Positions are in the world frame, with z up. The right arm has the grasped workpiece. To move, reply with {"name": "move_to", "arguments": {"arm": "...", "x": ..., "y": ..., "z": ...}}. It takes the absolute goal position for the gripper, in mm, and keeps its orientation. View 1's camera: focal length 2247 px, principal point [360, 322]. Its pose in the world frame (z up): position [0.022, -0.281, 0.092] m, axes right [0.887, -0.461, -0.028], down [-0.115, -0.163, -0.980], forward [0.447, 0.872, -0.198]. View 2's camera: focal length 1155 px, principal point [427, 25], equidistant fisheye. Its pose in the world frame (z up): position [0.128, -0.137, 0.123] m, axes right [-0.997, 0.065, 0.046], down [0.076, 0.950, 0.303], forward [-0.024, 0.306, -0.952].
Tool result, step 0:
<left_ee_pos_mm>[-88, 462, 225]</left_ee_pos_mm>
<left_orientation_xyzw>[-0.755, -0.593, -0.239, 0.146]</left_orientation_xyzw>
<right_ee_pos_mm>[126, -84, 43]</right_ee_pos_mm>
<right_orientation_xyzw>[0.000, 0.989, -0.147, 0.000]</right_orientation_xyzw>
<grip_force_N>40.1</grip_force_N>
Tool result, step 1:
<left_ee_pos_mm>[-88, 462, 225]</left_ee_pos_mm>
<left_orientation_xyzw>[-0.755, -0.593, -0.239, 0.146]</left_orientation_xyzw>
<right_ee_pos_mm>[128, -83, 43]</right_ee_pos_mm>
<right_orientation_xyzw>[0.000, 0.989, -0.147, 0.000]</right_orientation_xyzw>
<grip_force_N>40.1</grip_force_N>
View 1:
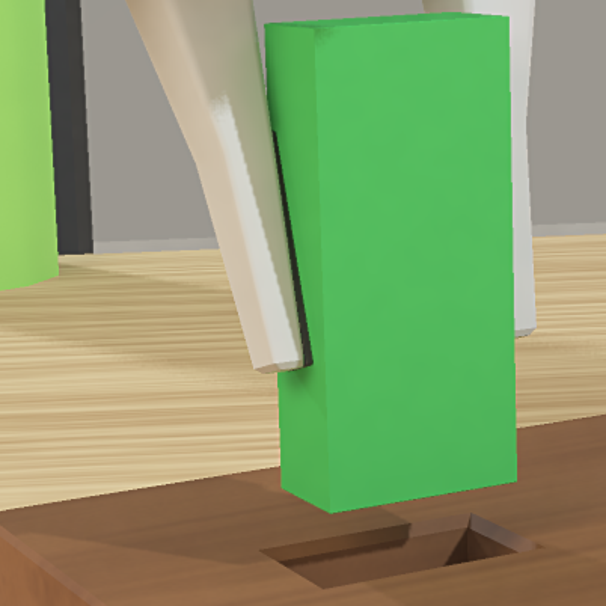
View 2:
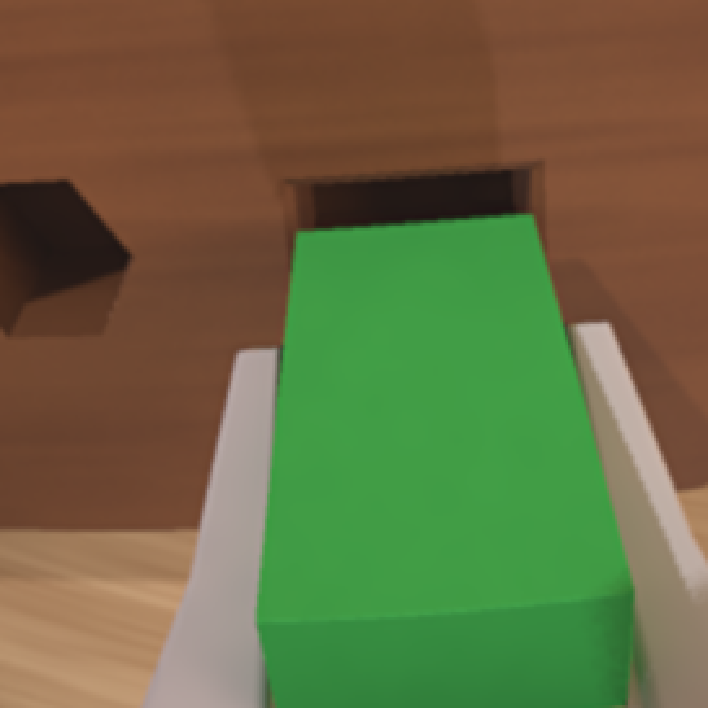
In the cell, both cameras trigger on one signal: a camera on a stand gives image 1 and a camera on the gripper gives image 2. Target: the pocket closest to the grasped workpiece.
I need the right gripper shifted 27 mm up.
{"name": "move_to", "arguments": {"arm": "right", "x": 128, "y": -83, "z": 70}}
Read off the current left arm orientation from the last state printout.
[-0.755, -0.593, -0.239, 0.146]
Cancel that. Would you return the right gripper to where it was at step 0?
{"name": "move_to", "arguments": {"arm": "right", "x": 126, "y": -84, "z": 43}}
